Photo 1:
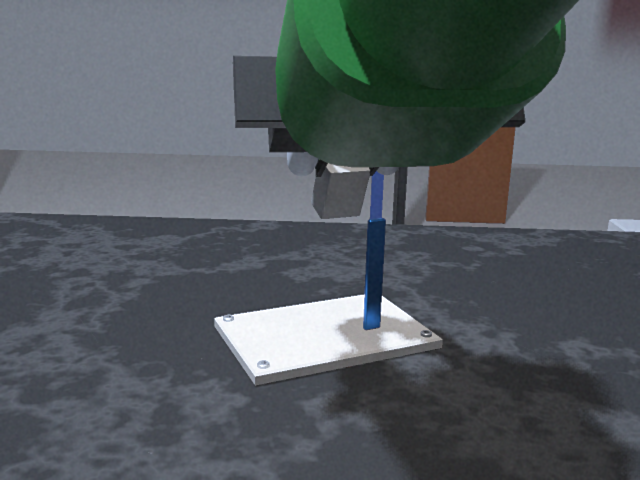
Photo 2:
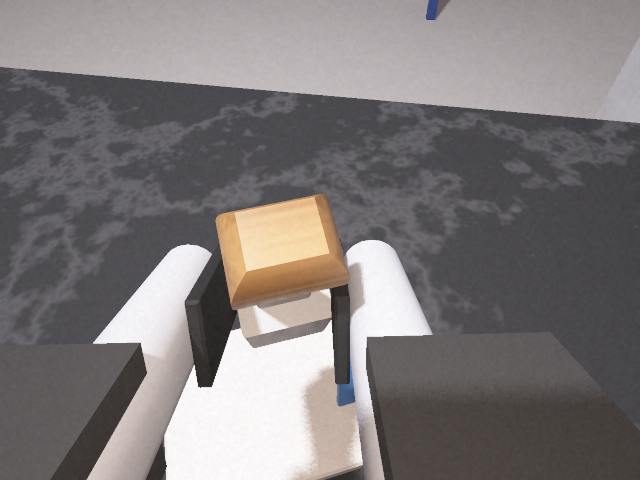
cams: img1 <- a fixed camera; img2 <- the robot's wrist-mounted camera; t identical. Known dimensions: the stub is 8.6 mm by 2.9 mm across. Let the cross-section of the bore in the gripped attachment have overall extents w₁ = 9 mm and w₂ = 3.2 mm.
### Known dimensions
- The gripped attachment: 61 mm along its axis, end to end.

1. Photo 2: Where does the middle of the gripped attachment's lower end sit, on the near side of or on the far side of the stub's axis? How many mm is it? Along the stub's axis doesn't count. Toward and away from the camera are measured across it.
Far side, 3.0 mm
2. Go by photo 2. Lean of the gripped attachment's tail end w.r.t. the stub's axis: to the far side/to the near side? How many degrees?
Near side, 21°
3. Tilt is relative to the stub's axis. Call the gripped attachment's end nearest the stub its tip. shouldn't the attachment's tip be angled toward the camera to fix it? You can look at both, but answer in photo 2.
yes
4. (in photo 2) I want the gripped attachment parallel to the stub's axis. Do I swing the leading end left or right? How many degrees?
Right, 5°
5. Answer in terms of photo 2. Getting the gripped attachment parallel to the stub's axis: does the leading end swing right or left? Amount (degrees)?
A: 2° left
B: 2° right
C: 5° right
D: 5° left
C
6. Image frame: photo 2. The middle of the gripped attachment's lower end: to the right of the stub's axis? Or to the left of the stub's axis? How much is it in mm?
Left, 18.7 mm
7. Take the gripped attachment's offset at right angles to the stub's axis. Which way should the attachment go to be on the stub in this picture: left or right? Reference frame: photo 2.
right
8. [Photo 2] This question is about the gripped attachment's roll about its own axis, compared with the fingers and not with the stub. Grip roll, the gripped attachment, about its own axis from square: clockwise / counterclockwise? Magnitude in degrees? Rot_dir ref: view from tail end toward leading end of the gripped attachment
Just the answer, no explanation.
Counterclockwise, 13°
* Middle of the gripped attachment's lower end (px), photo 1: [335, 209]
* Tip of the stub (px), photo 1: [376, 218]
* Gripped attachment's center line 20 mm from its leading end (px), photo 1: [343, 171]
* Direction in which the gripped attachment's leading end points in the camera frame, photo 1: [-0.16, 0.79, 0.59]
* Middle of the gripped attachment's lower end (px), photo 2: [283, 314]
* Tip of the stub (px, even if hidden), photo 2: [355, 329]
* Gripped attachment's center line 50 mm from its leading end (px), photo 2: [282, 259]
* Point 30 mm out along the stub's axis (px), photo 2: [361, 260]
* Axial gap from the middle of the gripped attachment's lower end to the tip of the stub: 4.2 mm
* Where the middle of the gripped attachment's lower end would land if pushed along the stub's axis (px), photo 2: [284, 321]
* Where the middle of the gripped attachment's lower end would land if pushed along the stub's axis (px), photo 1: [335, 218]
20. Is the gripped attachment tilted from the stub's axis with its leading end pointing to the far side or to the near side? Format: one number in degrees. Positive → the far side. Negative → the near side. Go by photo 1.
19
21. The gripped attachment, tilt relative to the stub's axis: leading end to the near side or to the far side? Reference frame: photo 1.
Far side
